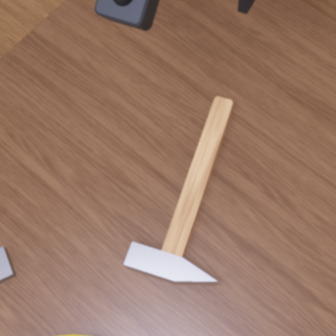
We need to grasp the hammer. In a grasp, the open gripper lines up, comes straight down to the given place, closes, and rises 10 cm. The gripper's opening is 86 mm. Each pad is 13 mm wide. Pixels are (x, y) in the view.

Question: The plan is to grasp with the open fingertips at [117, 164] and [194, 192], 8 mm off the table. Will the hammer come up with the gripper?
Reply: No.
